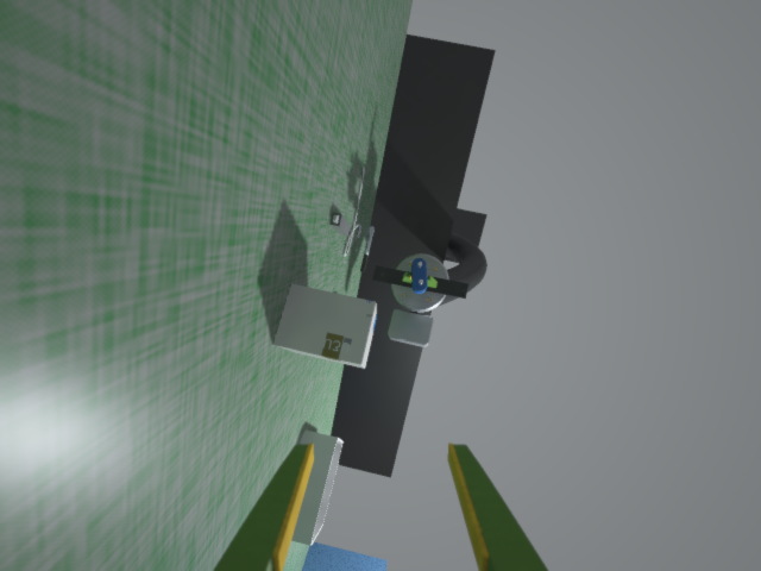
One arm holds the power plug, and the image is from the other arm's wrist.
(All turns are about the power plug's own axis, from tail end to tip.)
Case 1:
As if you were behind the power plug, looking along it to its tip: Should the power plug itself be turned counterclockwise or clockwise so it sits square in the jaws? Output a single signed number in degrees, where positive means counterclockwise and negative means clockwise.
15.3
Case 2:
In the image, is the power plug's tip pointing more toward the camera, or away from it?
toward
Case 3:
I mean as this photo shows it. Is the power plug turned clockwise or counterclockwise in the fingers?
counterclockwise
